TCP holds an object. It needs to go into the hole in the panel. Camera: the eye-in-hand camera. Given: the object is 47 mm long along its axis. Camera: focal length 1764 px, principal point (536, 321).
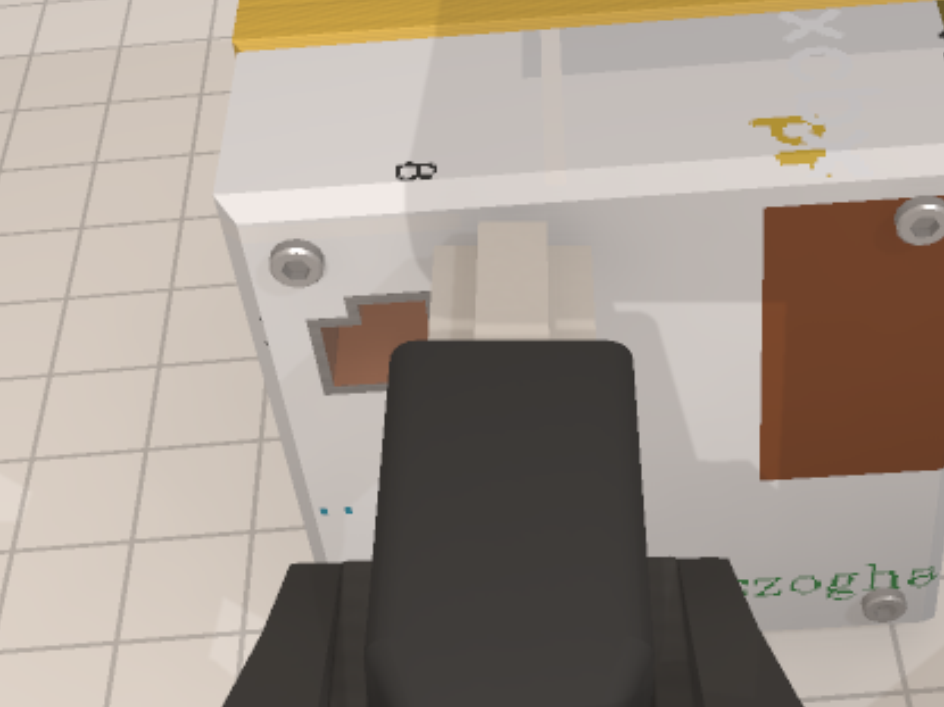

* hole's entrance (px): (400, 352)
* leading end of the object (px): (513, 278)
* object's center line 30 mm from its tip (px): (510, 580)
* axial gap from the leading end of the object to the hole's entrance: 1.9 mm
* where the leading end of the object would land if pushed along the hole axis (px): (512, 261)

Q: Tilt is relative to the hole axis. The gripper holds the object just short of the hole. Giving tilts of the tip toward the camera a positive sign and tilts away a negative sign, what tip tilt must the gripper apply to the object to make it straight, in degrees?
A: +5°

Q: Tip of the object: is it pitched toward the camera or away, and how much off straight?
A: Away, 5°

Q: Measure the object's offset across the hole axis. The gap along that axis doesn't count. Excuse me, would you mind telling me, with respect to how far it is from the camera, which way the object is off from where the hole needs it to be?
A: Too near the camera

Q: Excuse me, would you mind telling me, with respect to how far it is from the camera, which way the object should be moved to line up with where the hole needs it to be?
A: Farther from the camera

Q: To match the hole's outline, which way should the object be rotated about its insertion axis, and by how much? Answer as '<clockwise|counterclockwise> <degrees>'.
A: counterclockwise 5
